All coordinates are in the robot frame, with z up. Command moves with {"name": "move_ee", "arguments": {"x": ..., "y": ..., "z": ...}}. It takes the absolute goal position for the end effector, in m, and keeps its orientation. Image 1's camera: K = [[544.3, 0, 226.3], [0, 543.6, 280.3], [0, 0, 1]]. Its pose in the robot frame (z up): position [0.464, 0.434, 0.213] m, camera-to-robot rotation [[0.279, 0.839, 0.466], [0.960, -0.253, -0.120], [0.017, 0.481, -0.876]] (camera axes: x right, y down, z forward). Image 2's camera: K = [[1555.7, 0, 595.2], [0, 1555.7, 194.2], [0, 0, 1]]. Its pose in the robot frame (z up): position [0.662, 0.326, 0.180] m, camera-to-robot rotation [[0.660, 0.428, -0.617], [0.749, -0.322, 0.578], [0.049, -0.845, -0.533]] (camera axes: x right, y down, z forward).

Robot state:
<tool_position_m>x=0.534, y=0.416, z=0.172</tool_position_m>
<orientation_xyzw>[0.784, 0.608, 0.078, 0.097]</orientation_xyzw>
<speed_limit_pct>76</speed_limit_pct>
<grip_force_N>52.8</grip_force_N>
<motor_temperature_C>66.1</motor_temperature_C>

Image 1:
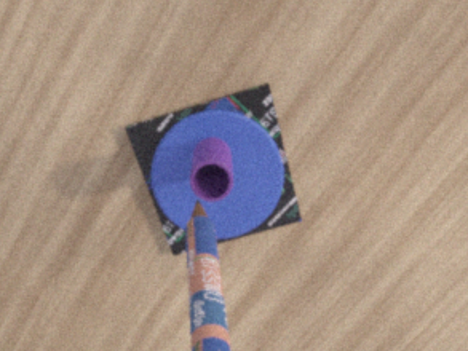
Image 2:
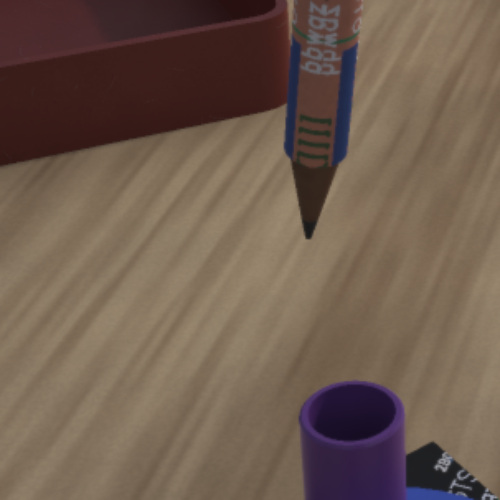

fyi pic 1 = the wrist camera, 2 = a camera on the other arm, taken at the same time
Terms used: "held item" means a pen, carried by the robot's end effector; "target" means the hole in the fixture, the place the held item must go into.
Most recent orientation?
[0.784, 0.608, 0.078, 0.097]
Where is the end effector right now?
x=0.534, y=0.416, z=0.172
